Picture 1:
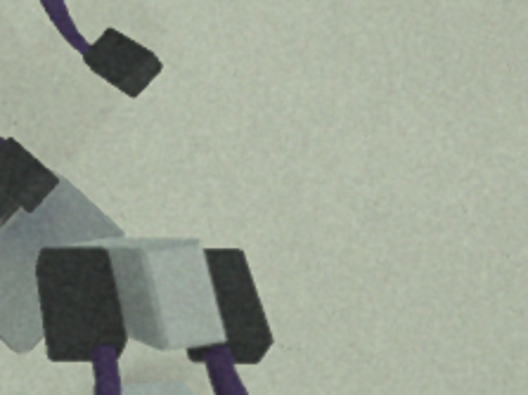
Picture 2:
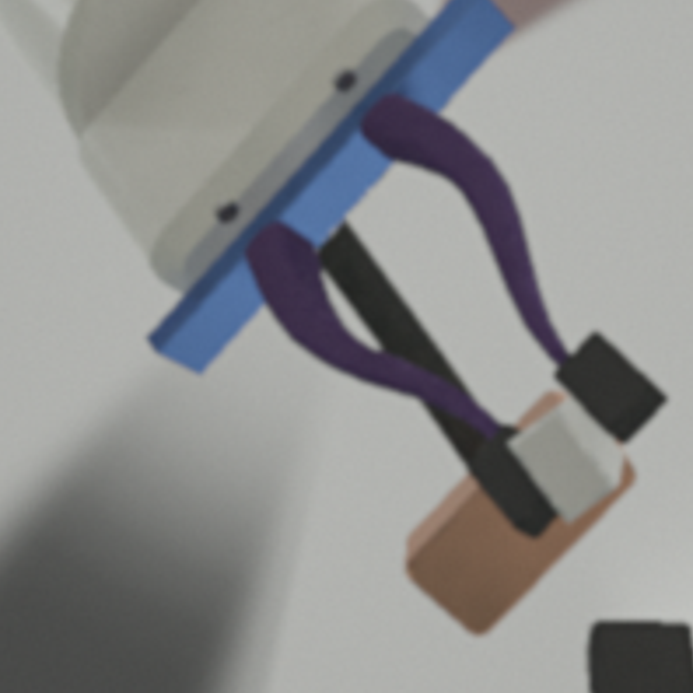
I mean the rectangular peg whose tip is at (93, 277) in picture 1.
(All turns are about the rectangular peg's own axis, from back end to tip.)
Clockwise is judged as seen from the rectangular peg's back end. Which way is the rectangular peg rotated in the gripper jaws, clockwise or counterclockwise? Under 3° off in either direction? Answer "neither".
counterclockwise
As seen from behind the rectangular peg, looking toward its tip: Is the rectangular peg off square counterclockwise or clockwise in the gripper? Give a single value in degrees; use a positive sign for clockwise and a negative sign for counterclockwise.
-10
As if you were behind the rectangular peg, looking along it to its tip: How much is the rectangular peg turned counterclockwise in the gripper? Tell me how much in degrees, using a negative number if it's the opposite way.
10
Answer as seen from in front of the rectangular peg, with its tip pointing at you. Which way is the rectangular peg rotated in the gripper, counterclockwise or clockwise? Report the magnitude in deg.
10° clockwise
